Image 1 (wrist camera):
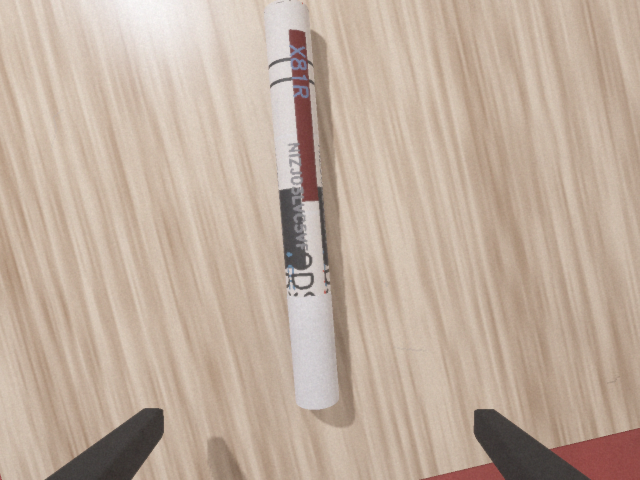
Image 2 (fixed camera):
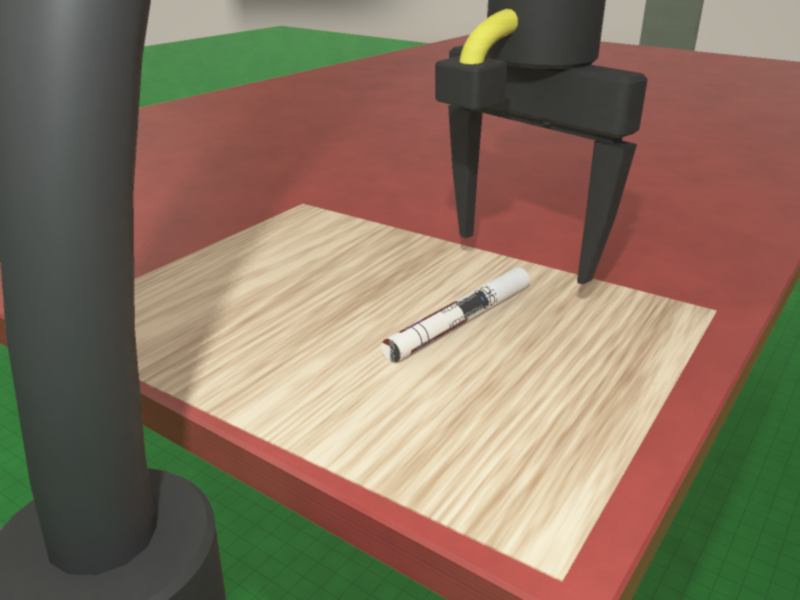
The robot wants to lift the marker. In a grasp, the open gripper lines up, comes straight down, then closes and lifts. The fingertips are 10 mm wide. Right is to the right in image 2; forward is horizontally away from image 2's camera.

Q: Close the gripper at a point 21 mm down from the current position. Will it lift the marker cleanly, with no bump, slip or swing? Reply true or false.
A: true
